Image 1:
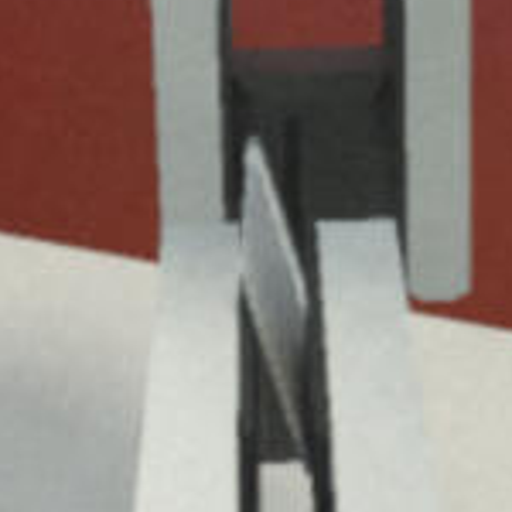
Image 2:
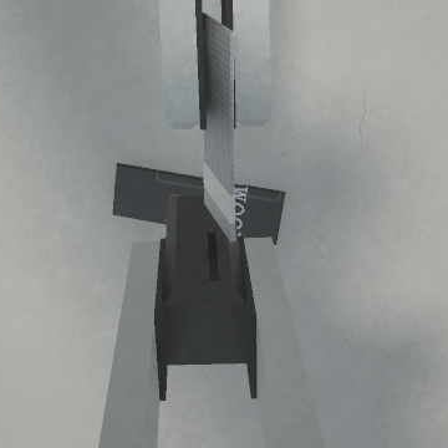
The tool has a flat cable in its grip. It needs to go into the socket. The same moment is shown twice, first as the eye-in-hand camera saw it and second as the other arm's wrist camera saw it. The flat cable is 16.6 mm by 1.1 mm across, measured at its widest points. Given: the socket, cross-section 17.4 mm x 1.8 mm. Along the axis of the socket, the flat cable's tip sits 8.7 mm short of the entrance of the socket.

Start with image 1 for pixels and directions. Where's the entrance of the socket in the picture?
x=293, y=207
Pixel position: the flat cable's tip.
x=279, y=218
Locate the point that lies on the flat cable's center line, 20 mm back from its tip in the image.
x=278, y=285
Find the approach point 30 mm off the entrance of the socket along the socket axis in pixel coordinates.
x=299, y=295
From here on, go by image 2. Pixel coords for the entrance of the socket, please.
x=212, y=254
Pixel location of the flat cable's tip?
x=219, y=221
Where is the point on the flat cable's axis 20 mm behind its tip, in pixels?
x=217, y=129
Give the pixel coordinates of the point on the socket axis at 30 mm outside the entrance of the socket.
x=208, y=122
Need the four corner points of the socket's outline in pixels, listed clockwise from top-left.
x=207, y=232, x=215, y=231, x=219, y=279, x=209, y=279
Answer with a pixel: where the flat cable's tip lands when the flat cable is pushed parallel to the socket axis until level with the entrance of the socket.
x=220, y=257
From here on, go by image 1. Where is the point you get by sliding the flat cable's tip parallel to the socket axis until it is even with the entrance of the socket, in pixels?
x=278, y=196
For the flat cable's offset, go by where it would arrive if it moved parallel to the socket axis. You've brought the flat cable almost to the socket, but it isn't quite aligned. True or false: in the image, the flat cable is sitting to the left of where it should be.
True
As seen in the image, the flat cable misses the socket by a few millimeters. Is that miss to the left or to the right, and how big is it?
To the left, 1.5 mm
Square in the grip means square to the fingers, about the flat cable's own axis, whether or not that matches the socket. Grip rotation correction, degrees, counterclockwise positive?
-16°
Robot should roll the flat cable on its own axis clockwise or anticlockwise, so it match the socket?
clockwise
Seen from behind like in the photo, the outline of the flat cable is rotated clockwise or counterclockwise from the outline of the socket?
counterclockwise
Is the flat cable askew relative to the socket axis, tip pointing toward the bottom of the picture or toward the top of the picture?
up
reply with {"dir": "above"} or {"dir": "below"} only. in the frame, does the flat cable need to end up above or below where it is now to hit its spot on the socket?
{"dir": "below"}
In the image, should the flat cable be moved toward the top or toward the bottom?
Bottom
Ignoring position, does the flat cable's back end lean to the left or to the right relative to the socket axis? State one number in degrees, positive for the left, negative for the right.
+1
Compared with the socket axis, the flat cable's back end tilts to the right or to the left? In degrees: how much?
left, 1 deg
